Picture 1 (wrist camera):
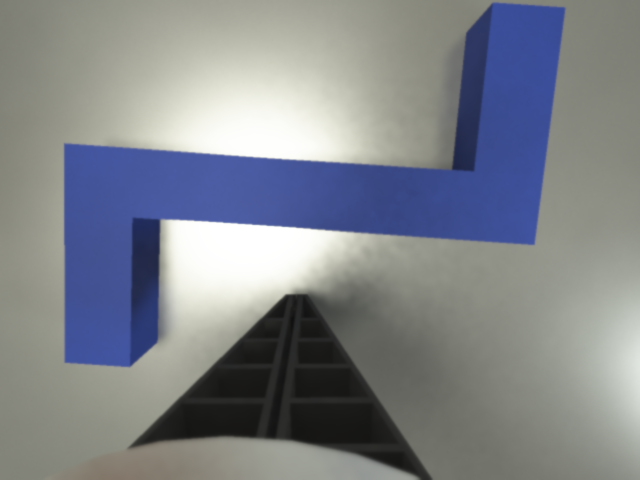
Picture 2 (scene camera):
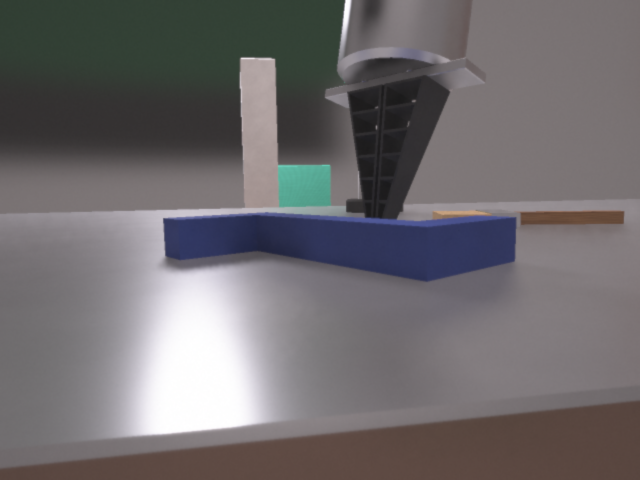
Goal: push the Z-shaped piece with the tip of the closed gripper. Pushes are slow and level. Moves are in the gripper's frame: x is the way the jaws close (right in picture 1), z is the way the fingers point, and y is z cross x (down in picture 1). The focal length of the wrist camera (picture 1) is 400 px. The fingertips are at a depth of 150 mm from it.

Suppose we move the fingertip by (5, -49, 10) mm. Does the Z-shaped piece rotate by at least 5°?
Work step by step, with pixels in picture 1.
The push goes from (296, 306) to (307, 171).
In picture 1, it goes mostly up.
The center of mass is at (303, 194).
The push's line passes through the center of mass.
Pushing up, through the center of mass, slides it with almost no turn.
Answer: No
